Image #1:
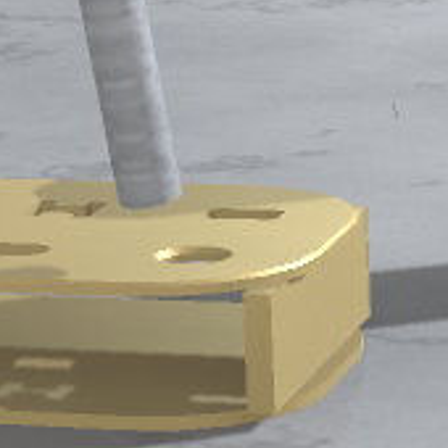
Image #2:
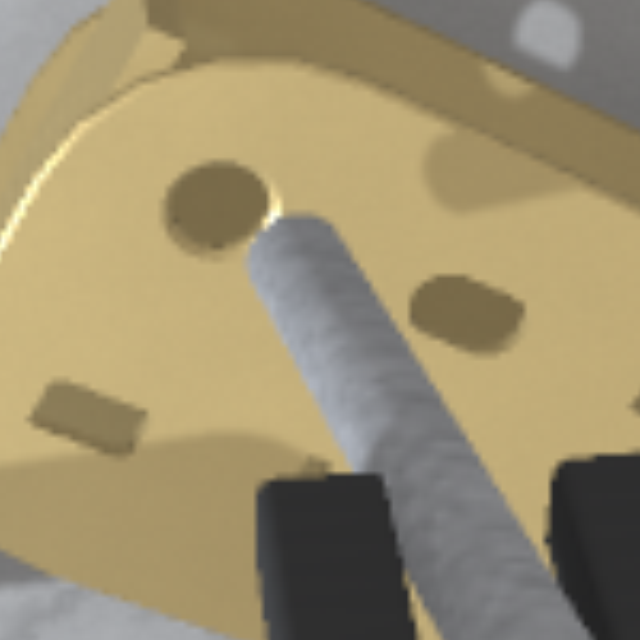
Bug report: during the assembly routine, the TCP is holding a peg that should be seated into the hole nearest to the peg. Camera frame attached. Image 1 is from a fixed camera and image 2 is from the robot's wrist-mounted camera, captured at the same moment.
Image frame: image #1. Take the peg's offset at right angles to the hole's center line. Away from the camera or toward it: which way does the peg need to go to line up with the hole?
away
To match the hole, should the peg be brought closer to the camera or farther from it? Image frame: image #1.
Farther
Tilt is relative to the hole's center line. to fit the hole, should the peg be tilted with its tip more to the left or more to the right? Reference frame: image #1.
left
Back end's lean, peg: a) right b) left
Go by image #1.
b
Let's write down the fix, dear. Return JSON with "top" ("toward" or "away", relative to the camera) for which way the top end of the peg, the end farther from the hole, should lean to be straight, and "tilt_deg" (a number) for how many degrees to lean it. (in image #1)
{"top": "away", "tilt_deg": 6.5}
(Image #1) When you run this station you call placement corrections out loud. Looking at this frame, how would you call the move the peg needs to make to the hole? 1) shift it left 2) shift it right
2
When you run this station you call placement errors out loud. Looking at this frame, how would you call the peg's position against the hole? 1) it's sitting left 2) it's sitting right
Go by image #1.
1
